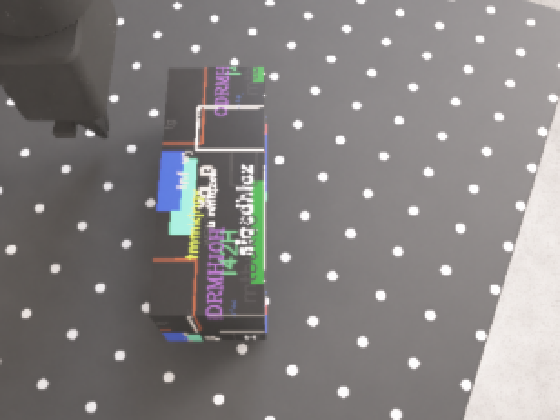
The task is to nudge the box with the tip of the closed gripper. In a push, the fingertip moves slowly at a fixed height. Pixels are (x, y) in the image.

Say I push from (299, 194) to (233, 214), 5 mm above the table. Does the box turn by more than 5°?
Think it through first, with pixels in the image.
In the image, it goes mostly left.
The center of mass is at (217, 202). Projected to the push's height, it's at (220, 218).
The push's line passes through the center of mass.
Pushing left, through the center of mass, slides it with almost no turn.
Answer: No
